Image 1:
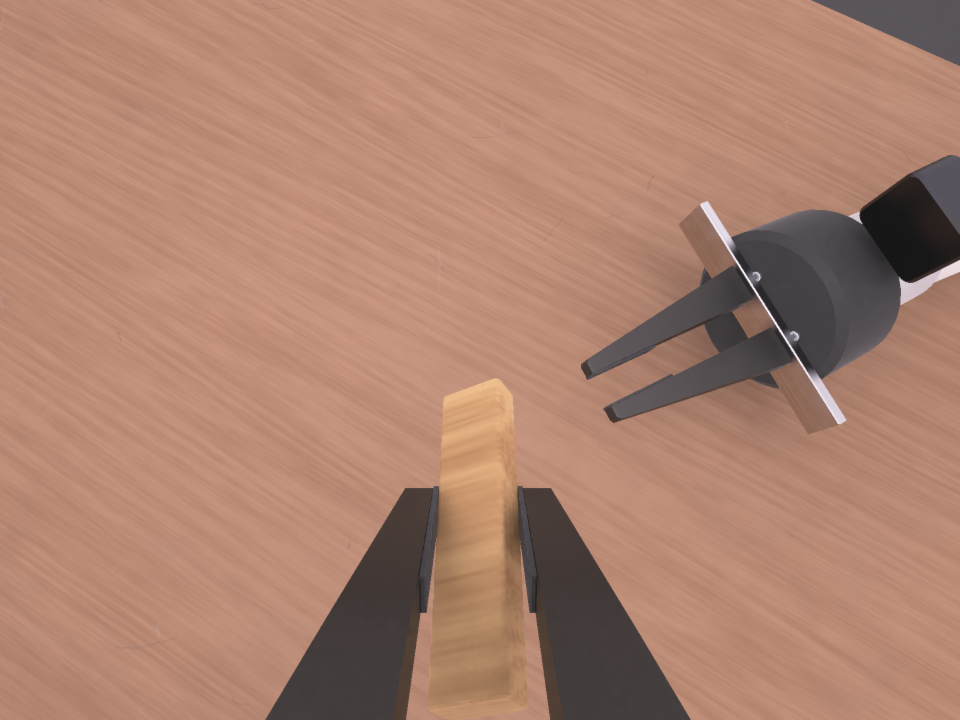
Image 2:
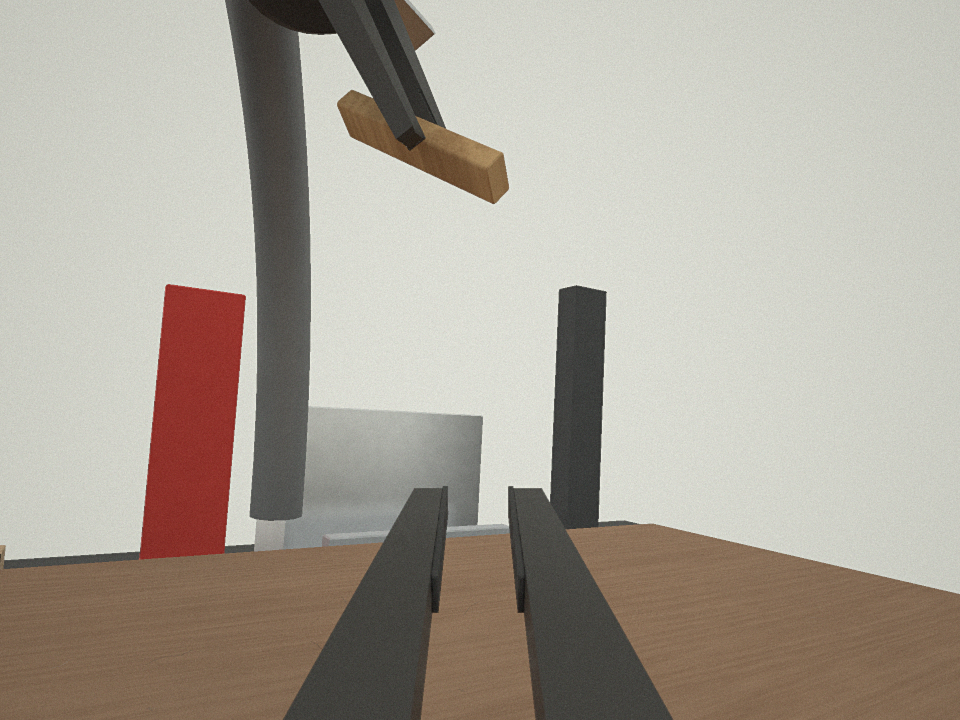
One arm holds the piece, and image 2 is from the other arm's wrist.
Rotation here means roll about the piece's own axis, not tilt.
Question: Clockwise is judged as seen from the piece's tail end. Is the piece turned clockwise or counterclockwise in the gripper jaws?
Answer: counterclockwise
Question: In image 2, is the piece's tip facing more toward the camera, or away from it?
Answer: toward
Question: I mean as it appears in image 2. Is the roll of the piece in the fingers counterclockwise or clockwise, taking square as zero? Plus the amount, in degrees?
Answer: clockwise, 29°
